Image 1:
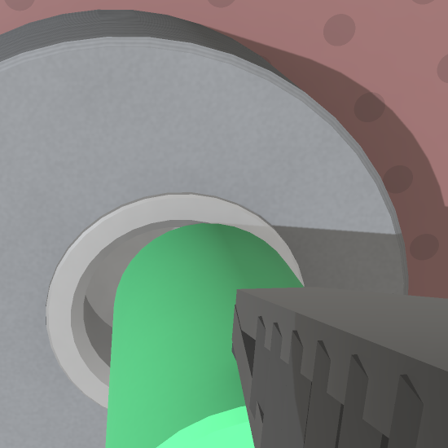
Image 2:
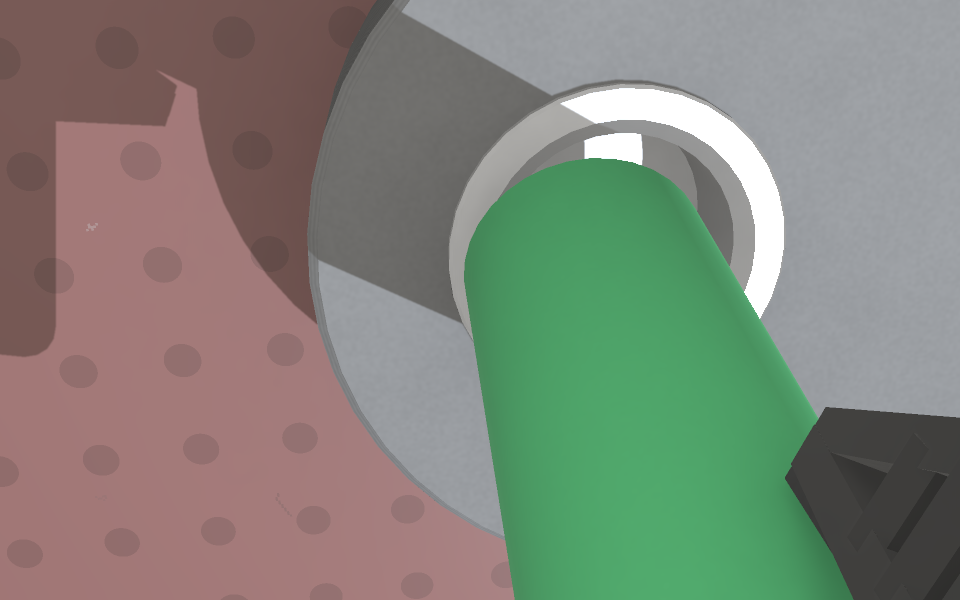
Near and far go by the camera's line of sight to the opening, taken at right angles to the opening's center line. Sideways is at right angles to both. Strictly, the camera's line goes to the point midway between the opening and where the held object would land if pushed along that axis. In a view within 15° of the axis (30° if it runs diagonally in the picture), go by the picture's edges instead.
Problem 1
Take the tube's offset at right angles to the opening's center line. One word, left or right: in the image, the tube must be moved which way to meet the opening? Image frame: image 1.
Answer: left
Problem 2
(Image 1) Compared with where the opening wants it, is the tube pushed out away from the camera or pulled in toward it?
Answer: Pulled in
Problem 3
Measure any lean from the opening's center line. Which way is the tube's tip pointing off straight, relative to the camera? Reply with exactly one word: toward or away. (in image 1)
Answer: away
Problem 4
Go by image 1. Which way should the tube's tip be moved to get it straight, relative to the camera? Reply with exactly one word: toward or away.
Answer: toward
